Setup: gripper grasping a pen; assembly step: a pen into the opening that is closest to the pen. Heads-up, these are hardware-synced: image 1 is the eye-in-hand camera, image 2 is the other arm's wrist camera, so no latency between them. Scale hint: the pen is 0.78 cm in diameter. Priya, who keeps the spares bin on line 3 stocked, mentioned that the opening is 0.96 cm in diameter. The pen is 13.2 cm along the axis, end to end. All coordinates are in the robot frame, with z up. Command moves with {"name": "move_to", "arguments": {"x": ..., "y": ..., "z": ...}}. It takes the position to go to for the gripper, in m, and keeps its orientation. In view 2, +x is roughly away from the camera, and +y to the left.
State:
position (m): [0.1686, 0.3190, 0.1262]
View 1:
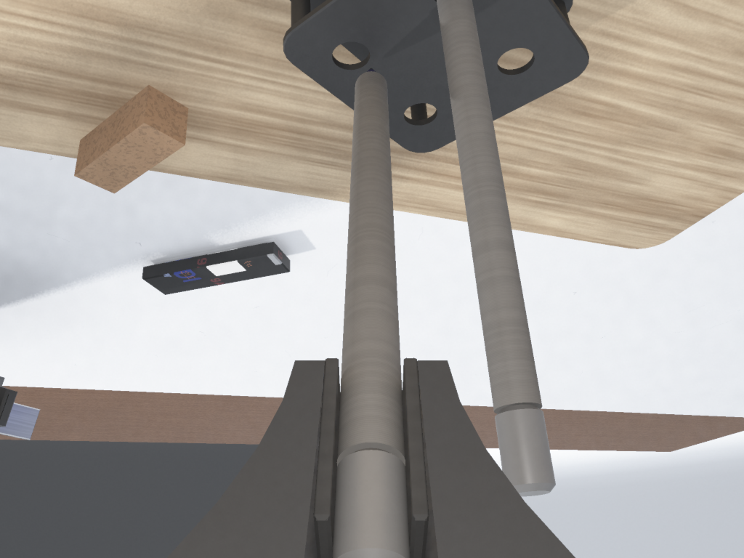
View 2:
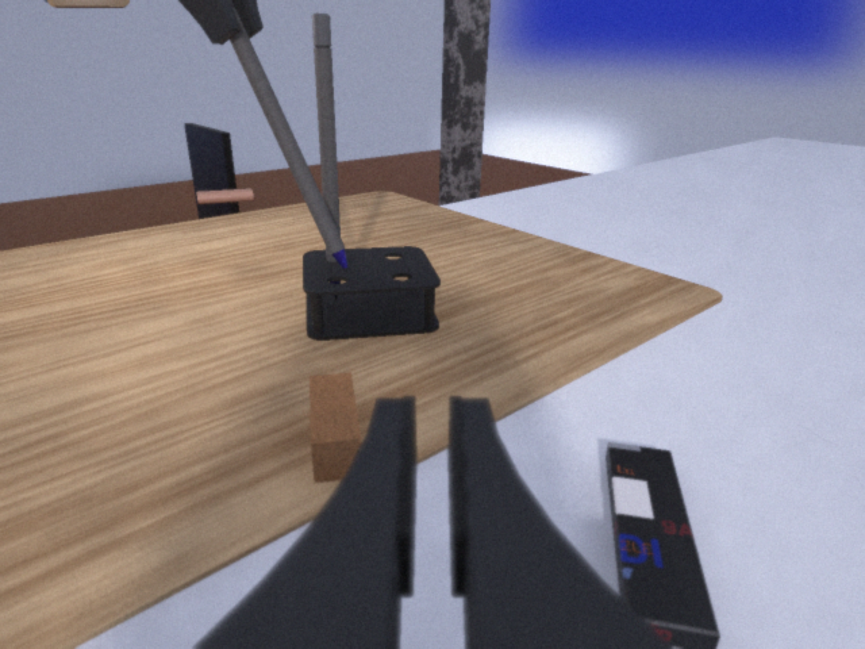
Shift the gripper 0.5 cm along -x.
{"name": "move_to", "arguments": {"x": 0.1636, "y": 0.3190, "z": 0.1262}}
